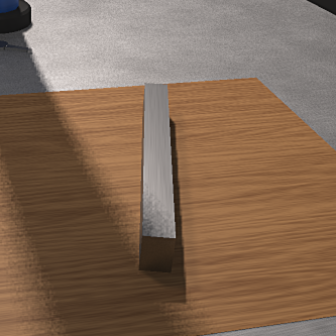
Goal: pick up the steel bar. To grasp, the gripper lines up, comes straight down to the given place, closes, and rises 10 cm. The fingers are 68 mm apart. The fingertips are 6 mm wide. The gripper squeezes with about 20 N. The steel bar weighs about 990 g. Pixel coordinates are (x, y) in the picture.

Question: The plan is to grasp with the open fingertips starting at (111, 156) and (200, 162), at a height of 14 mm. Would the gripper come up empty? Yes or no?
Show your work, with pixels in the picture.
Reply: Way in: clear.
The fingers overlap it by 13 mm from their tips.
Width at the pads: 19 mm
Once gripped, the pads press on it head-on.
Weight: about 990 g
Center of mass: (155, 160), 1 mm horizontally from the middle of where it's gripped
The pads can hold that.
Answer: No
